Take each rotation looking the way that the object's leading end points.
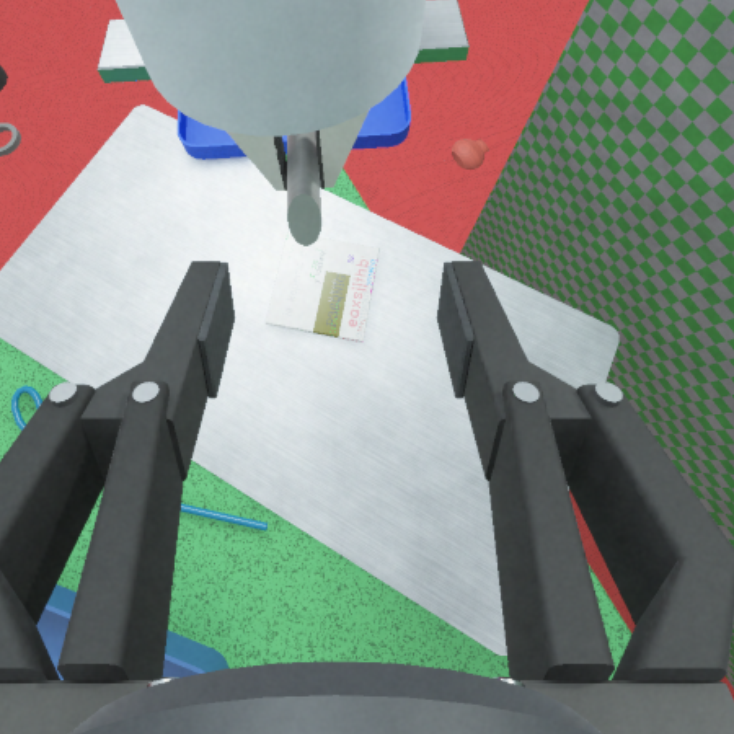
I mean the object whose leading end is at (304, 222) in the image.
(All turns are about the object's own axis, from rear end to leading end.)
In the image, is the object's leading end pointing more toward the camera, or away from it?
toward
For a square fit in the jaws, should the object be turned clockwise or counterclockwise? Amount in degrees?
clockwise, 2 degrees
